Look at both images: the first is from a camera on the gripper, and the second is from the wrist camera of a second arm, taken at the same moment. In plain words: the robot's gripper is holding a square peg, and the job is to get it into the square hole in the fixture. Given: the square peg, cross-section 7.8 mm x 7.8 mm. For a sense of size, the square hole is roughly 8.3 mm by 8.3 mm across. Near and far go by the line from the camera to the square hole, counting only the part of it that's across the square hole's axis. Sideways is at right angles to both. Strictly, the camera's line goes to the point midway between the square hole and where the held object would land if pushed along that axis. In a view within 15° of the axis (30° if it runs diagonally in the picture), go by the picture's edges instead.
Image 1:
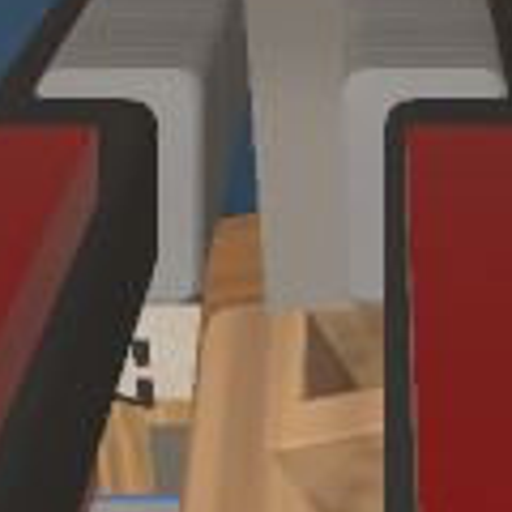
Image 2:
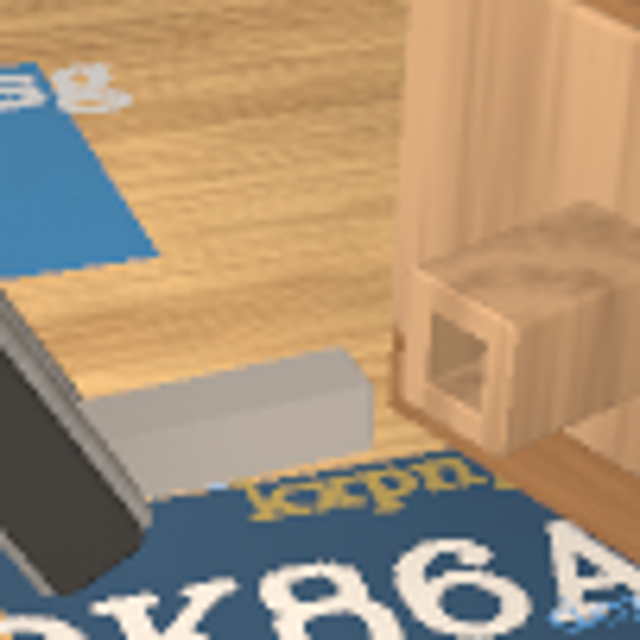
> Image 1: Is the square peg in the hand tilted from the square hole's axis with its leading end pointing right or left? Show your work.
Leading end at (313, 271)
30 mm back along its center line: (303, 41)
If it were straight, that would be at (184, 65)
The difference has a component of 113.1 px right
At about 13.2 px/mm, that's 113.1 / 13.2 = 8.6 mm
Its rear end leans asin(8.6 / 30) = 17° that way, so its leading end points left
So: left
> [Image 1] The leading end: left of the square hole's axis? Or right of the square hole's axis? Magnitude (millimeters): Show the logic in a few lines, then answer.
Leading end at (313, 271), square hole at (346, 342)
Gap along the axis ≈ 11.9 mm
Pushed straight in, it lands at (356, 339)
Its miss has a component of 10.6 px right
Scale that way ≈ 11.33 px/mm
Offset = 10.6 / 11.33 = 0.9 mm
So: right, 0.9 mm
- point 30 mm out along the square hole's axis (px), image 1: (227, 157)
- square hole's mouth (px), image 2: (453, 364)
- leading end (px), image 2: (360, 397)
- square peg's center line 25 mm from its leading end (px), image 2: (126, 447)
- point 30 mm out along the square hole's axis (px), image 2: (227, 459)
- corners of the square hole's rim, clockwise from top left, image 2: (429, 312), (484, 345), (478, 415), (424, 382)
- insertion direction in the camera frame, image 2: [0.77, -0.42, 0.48]
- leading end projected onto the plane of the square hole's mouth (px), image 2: (446, 360)
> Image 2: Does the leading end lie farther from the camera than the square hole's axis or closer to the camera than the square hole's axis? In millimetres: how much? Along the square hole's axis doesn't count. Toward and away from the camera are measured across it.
farther, 0.9 mm
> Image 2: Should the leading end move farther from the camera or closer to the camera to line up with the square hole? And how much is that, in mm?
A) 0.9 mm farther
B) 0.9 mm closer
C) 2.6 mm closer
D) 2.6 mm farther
B
